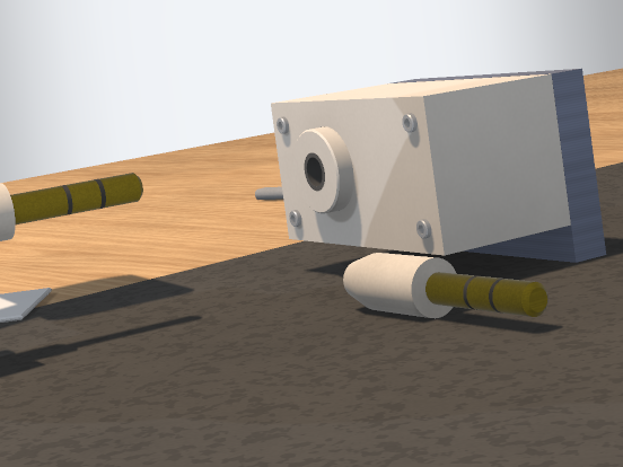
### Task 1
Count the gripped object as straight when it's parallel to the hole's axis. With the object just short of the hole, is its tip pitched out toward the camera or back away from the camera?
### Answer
Out toward the camera
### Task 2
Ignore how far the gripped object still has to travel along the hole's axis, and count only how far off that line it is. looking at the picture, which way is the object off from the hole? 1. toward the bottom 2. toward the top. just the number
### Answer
2
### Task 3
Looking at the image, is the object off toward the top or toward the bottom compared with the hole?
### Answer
It's off toward the top of the image.
